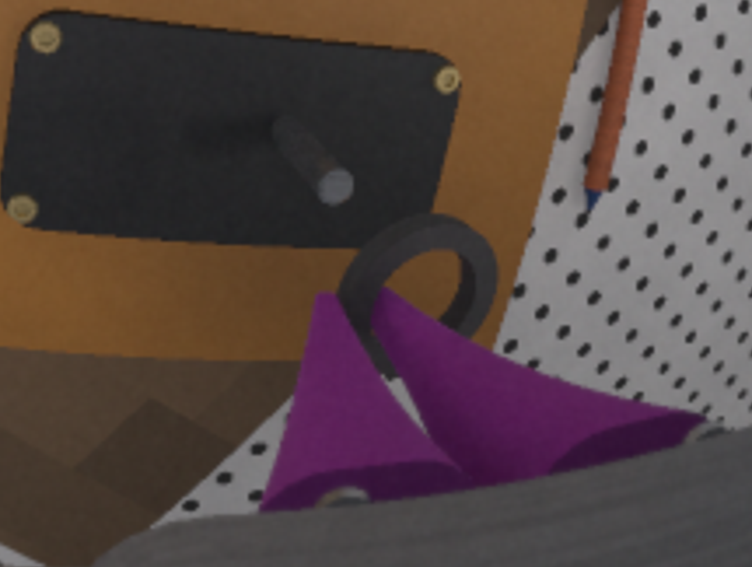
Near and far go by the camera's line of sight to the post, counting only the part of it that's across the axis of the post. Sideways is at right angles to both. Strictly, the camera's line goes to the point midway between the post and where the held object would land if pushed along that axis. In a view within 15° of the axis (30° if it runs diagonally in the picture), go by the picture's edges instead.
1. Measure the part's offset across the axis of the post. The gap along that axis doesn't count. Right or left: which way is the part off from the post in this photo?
It's off to the left.

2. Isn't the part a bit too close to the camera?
No

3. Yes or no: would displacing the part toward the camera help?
Yes

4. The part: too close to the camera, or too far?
Too far
